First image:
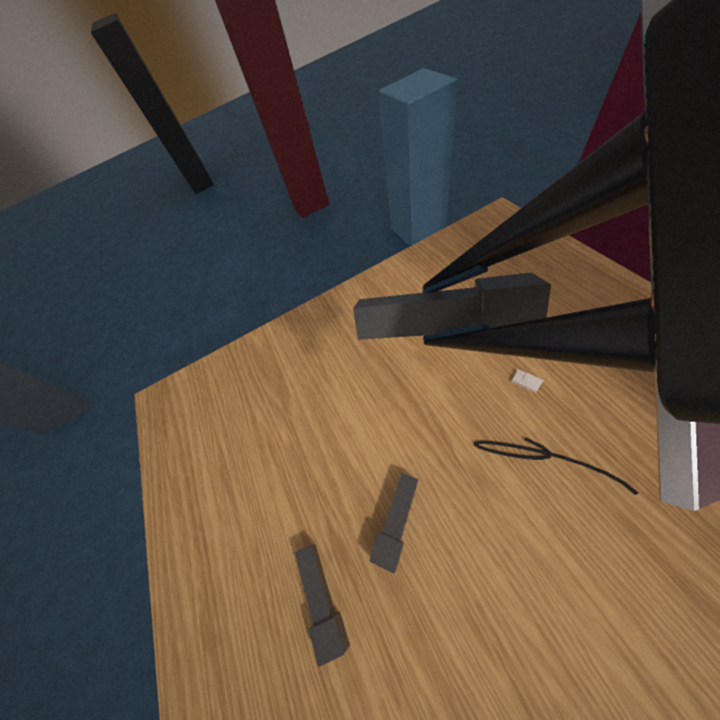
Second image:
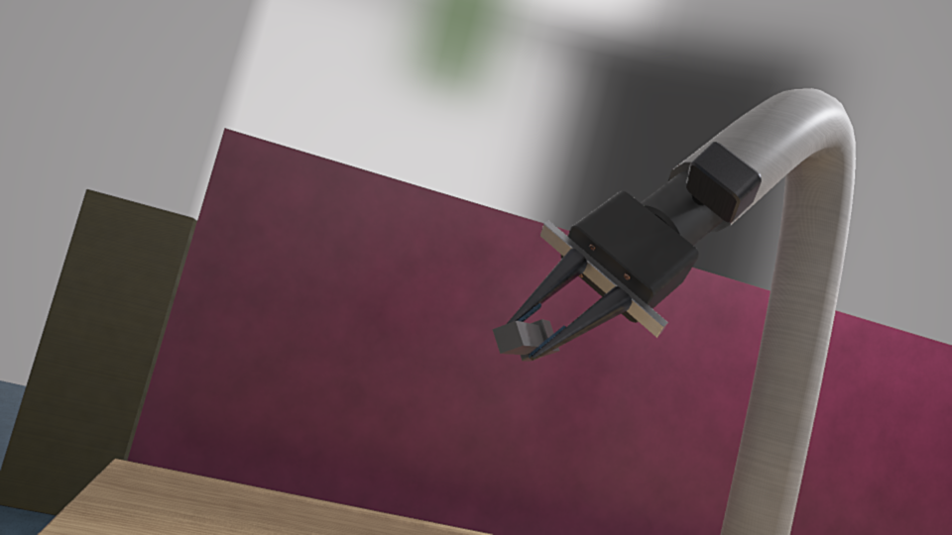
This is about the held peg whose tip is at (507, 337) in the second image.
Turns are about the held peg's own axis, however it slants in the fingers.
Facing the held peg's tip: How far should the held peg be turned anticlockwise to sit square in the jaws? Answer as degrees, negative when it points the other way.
29.2
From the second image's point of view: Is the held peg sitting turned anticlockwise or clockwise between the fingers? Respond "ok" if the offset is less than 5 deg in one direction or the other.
Clockwise
